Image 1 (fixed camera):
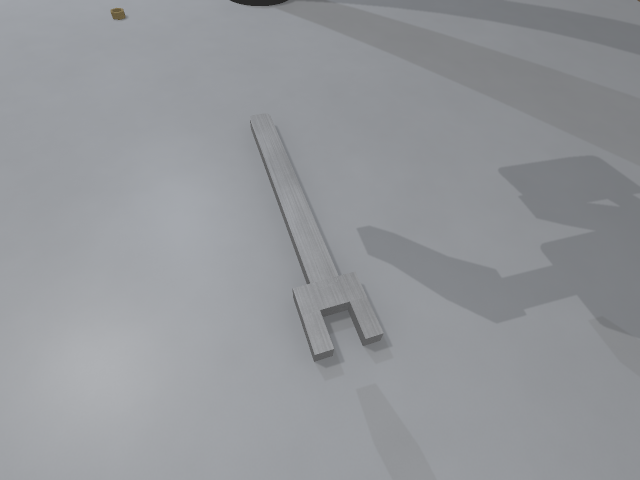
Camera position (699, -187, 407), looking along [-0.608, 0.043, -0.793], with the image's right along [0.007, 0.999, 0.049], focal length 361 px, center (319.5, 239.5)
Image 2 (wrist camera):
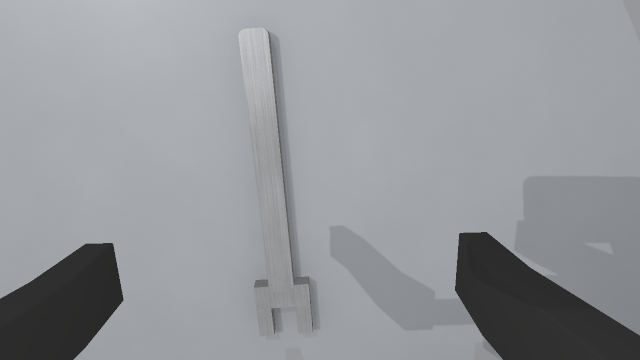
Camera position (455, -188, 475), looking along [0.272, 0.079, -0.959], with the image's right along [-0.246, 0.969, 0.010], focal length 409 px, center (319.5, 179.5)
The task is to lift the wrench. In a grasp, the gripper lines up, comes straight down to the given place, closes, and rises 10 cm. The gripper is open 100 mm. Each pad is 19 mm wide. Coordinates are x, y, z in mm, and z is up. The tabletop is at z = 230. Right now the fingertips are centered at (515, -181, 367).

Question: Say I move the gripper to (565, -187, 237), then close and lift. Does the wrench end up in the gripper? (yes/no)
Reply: yes

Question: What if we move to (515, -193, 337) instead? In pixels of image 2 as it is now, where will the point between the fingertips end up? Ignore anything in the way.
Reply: (262, 220)

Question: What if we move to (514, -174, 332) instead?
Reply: (314, 225)

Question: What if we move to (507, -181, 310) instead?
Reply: (300, 187)

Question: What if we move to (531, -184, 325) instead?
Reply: (278, 250)
